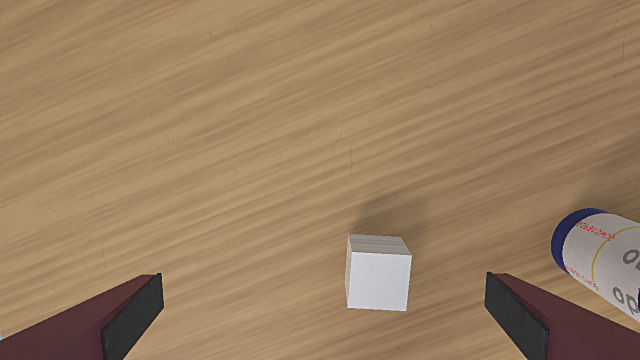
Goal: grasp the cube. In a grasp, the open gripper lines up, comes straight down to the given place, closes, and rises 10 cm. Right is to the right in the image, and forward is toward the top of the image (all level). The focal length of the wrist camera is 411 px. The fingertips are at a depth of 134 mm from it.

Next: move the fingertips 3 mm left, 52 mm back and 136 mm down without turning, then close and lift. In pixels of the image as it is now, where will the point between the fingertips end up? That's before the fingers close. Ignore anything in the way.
(318, 273)

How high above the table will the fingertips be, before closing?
26 mm

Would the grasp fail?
Yes.

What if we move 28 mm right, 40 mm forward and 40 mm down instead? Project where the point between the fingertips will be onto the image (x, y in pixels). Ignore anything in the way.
(393, 153)

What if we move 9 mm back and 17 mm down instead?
(323, 293)

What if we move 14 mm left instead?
(279, 289)

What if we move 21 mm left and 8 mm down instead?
(262, 279)

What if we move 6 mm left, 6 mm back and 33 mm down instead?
(308, 267)

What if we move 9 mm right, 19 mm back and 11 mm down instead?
(347, 324)

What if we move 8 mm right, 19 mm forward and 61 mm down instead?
(341, 193)
